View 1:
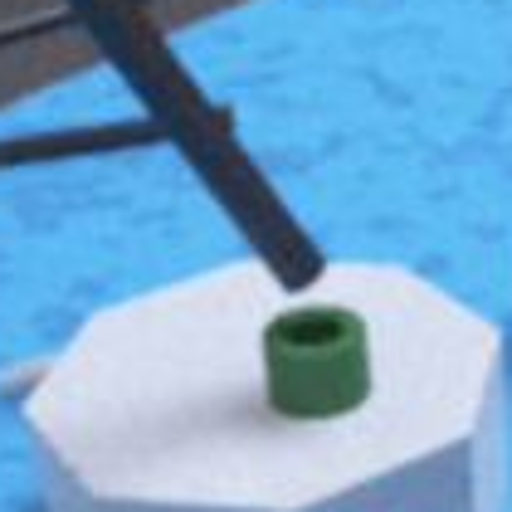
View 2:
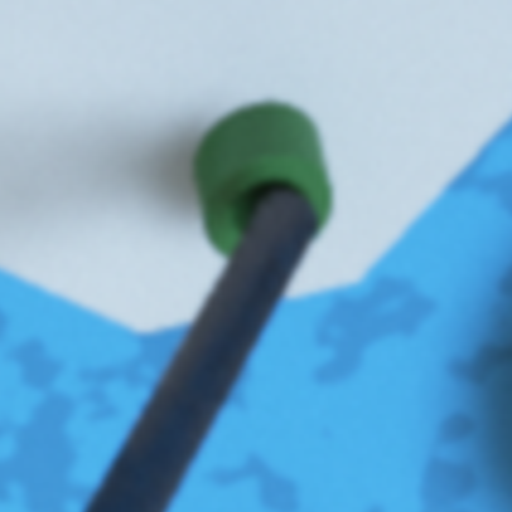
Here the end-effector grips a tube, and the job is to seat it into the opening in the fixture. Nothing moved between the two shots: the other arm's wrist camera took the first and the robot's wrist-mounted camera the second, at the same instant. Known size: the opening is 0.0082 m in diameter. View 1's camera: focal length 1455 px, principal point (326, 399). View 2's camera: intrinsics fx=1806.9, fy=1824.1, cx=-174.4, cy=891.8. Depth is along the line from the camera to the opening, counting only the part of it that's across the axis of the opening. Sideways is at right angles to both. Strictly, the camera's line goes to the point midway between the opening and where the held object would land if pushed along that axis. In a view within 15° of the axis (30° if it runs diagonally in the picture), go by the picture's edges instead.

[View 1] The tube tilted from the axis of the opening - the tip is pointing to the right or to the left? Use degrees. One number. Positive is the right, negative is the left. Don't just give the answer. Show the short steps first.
Tip at (305, 276)
30 mm back along its center line: (178, 106)
If it were straight, that would be at (278, 66)
The difference has a component of 104.4 px to the left
At about 7.92 px/mm, that's 104.4 / 7.92 = 13.2 mm
Its rear end leans asin(13.2 / 30) = 26° that way, so its tip points to the right
=> 26
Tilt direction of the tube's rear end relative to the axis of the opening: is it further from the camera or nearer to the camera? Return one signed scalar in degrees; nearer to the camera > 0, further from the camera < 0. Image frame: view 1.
3
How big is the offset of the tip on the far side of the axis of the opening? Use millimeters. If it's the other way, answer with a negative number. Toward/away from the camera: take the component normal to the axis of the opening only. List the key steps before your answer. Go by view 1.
View 1: tip at (305, 276), opening at (312, 328)
View 2: tip at (286, 221), opening at (268, 214)
Let g be the gap along the axis, d the offset away from view 1's camera, and s the offset to the right in view 1
s ≈ -0.1 mm
In view 1 it looks 7.3 mm out along the axis: 0.87 g + 0.49 d = 7.3
In view 2 it looks 1.3 mm out along the axis: 0.63 g - 0.67 d + 0.39 s = 1.3
Solving: g = 6.2 mm, d = 3.9 mm
=> 3.9
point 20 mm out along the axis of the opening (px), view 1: (296, 196)
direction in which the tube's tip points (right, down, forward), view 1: [0.53, 0.67, 0.52]
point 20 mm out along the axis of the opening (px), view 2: (292, 333)
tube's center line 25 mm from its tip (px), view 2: (211, 356)
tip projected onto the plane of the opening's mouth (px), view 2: (279, 185)
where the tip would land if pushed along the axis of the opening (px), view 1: (310, 315)
